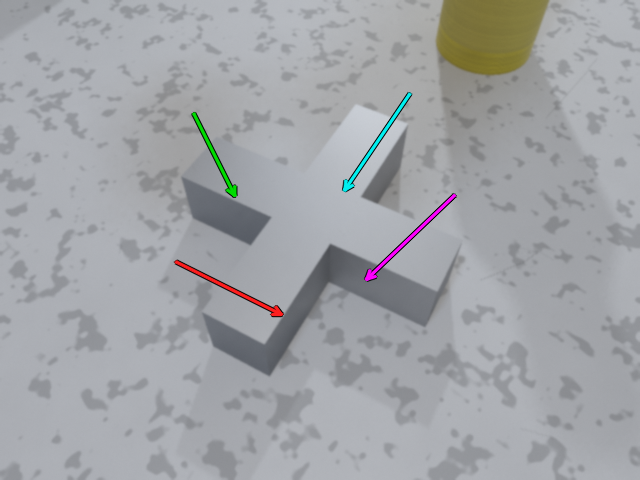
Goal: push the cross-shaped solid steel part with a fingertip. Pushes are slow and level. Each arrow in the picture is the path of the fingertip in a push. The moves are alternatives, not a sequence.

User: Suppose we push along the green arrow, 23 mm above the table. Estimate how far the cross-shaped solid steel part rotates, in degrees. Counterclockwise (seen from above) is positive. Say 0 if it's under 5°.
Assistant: 19

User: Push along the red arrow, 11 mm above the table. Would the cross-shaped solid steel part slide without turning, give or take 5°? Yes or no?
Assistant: No

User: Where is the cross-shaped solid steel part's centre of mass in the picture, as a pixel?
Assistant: (316, 228)
